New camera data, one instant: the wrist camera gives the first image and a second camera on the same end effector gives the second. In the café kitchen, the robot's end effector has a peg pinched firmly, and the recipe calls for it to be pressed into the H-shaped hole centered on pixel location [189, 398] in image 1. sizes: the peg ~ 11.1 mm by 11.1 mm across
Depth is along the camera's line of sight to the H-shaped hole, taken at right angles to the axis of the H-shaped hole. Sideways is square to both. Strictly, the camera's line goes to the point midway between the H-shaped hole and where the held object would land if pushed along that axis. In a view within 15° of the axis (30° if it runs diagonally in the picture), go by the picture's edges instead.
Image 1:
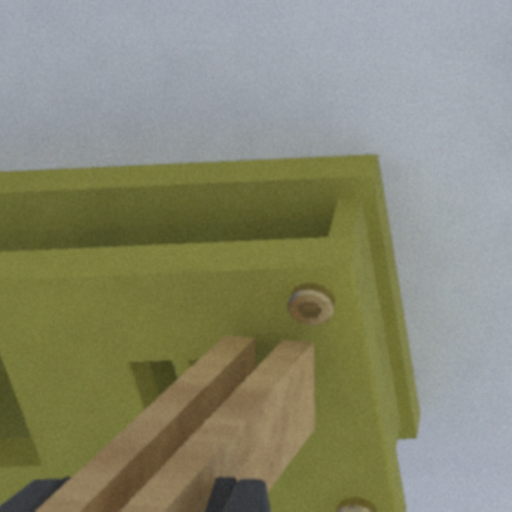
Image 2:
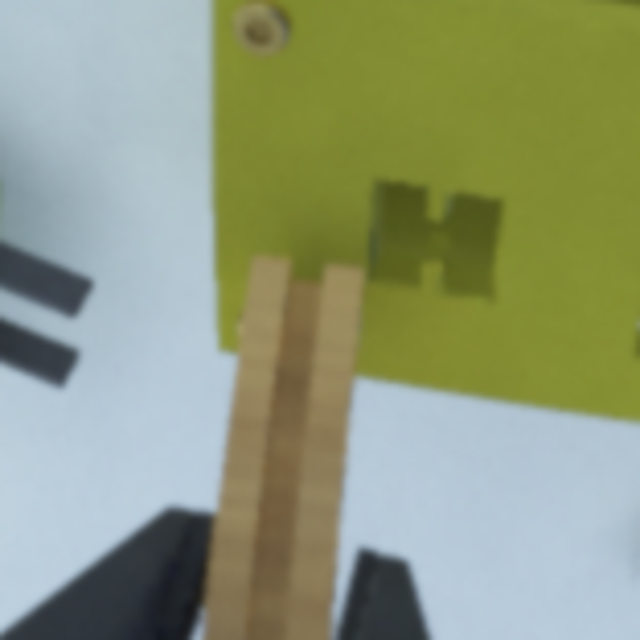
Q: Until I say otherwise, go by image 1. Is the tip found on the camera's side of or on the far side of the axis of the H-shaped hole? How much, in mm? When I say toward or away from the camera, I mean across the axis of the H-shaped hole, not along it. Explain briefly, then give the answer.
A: Image 1: tip at [270, 381], H-shaped hole at [189, 398]
Image 2: tip at [308, 288], H-shaped hole at [434, 242]
Let g be the gap along the axis, d the offset away from image 1's camera, and s the offset to the right in image 1
s ≈ 8.7 mm
In image 1 it looks -4.5 mm out along the axis: 0.74 g + 0.68 d - 0.02 s = -4.5
In image 2 it looks 8.2 mm out along the axis: 0.62 g - 0.76 d - 0.2 s = 8.2
Solving: g = 3.5 mm, d = -10.2 mm
Answer: camera's side, 10.2 mm

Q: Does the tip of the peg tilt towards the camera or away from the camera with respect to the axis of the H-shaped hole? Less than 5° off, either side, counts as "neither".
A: away

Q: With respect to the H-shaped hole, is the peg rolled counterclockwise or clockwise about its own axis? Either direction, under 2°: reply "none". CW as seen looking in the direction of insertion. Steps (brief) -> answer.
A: Across its tip, its midline runs from [227, 377] to [315, 384]
Matched to the H-shaped hole, that would run from [227, 380] to [314, 382]
So it's rolled about 3° clockwise
Answer: clockwise

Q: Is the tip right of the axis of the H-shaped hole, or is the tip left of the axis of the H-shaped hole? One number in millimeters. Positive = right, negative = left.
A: 8.7

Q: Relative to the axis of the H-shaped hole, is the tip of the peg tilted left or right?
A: right
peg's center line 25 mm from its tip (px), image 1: [179, 482]
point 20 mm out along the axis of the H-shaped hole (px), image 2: [396, 375]
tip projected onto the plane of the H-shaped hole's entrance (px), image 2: [316, 266]
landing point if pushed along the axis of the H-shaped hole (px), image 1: [276, 360]
